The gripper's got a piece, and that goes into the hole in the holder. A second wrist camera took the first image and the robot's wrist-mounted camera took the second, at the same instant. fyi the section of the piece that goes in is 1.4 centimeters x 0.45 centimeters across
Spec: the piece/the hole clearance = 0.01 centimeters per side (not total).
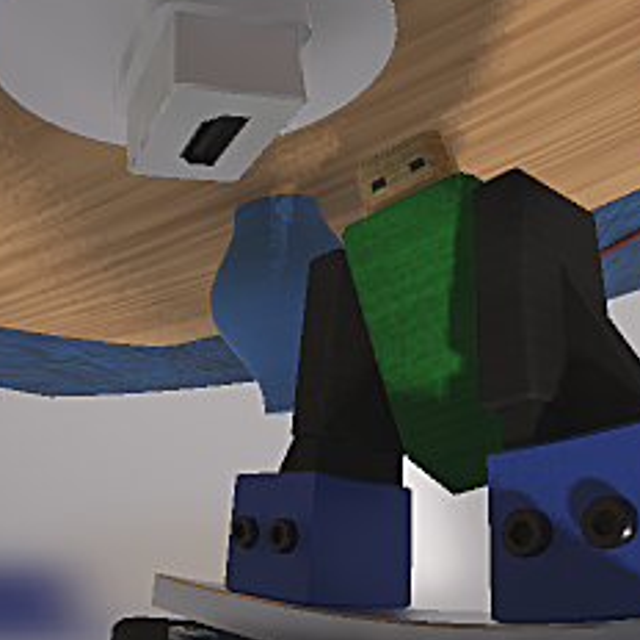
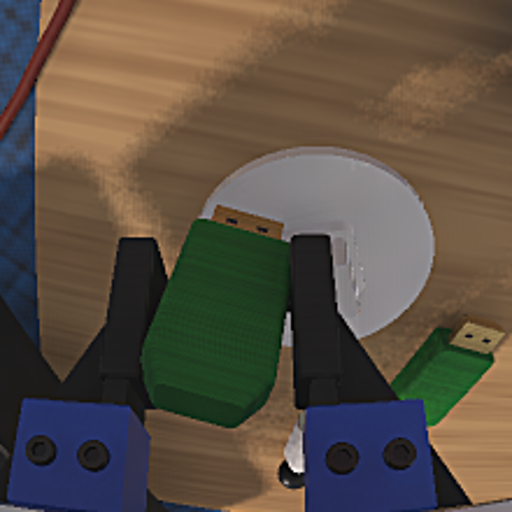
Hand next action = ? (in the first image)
Tilt the piece's back end 3° left and 6° away from the camera, pivoting on its tip. Twist it 29° counterclockwise, as seen from its back end. Move the piece 24.5 mm left and 8.2 mm towards the camera. Then push it straight in.
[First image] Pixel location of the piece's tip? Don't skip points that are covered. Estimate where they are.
(397, 152)
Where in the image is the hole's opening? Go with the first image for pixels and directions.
(210, 141)
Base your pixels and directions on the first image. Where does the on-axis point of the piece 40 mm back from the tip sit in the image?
(492, 430)
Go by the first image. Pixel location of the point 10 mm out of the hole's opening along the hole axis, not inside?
(218, 215)
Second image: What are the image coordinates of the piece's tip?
(248, 221)
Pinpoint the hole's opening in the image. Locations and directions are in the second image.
(298, 302)
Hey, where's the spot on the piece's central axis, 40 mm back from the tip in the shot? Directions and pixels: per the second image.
(206, 374)
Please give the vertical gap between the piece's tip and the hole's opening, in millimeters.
2.0 mm
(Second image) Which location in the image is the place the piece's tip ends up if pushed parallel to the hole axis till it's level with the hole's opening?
(248, 216)
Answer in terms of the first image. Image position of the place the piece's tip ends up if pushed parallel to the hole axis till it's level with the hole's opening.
(394, 139)
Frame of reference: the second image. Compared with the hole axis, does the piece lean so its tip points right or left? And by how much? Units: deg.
right, 6°
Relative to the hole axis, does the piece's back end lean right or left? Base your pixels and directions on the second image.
left
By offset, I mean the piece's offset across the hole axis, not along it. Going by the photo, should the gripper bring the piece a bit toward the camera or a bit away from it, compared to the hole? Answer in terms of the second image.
A bit away from the camera, 23.4 mm.
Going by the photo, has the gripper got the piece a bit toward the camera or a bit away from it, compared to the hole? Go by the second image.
A bit toward the camera, 23.4 mm.
